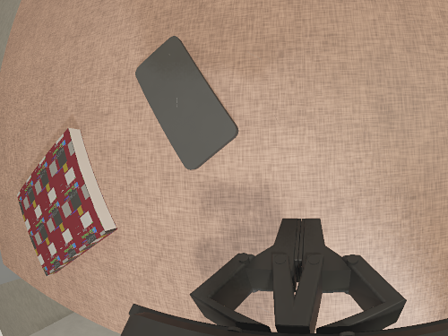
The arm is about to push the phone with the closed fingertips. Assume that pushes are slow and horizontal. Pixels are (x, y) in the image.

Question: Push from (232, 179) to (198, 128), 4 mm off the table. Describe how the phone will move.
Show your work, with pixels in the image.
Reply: In the image, it goes mostly up.
The center of mass is at (180, 98).
The push's line passes through the center of mass.
Pushing up, through the center of mass, slides it with almost no turn.
Answer: It slides along with almost no turn.
